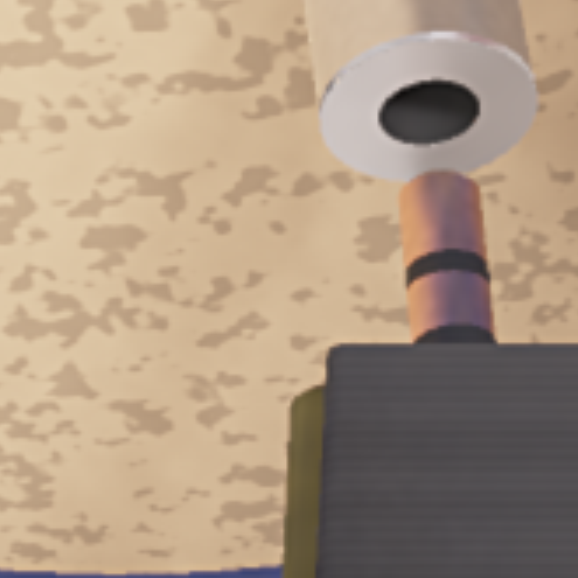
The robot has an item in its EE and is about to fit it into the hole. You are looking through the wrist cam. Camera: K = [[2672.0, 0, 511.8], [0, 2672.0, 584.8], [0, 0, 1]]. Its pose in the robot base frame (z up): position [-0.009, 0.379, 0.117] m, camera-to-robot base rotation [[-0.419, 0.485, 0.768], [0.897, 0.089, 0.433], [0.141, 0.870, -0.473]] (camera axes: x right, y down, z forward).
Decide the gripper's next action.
Tilt the item's rear end 3° right and 5° toward the camera, pivoting on its tip. Move the item 3.0 mm toward the camera. Then guide it straight in.
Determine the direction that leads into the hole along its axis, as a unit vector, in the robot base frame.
[0.00, 0.00, -1.00]
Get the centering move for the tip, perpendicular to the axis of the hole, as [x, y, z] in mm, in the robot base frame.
[-2.7, -1.4, 0.0]
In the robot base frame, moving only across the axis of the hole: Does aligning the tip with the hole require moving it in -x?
Yes
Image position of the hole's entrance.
(429, 112)
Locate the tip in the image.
(438, 184)
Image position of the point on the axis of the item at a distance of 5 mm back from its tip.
(448, 288)
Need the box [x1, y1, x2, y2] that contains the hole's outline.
[377, 78, 479, 145]
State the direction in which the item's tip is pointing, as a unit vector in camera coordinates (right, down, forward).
[-0.09, -0.91, 0.40]
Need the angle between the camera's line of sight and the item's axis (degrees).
58°
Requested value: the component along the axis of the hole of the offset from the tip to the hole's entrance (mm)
1.5 mm
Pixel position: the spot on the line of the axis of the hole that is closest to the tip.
(433, 140)
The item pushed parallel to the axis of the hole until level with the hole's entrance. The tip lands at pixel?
(433, 157)
